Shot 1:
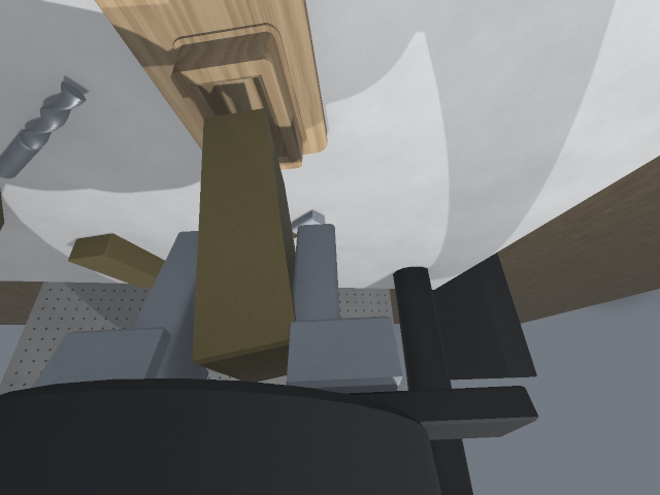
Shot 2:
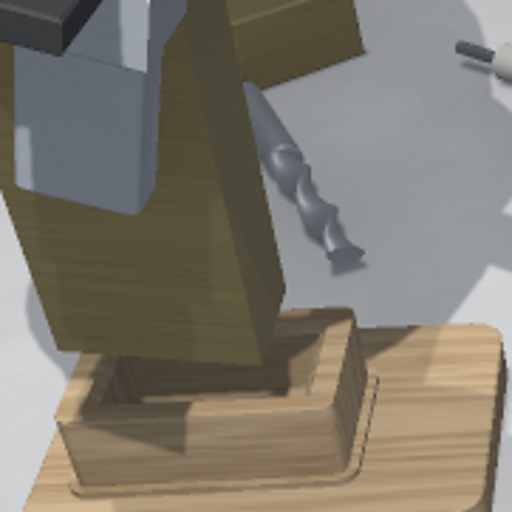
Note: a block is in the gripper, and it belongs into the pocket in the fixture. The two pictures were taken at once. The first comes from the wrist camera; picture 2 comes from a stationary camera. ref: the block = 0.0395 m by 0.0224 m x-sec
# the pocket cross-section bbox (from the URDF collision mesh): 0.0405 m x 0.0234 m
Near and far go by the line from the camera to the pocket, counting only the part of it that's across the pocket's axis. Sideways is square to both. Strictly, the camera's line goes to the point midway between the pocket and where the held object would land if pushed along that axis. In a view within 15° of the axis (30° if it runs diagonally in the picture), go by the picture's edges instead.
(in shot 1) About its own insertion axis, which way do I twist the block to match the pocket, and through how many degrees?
Counterclockwise, through 4.8 degrees.

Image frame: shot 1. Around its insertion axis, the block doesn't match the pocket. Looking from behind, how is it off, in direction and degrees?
Clockwise by 4.8°

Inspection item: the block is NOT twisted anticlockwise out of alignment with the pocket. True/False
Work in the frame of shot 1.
True

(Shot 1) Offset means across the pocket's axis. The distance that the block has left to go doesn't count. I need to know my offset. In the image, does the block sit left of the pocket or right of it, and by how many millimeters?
Right of it, 2.0 mm

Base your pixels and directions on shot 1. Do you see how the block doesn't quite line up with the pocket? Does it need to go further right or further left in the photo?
It needs to go further left.

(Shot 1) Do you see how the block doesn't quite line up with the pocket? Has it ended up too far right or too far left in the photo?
It's ended up too far right.

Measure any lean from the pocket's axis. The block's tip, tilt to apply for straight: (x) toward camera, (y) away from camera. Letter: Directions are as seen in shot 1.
x

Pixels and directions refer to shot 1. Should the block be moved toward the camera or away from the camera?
toward the camera

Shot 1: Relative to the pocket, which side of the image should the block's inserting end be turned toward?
Right

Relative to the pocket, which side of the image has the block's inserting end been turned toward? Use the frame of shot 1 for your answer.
Left

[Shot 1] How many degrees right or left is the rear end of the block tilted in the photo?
7.0° right.
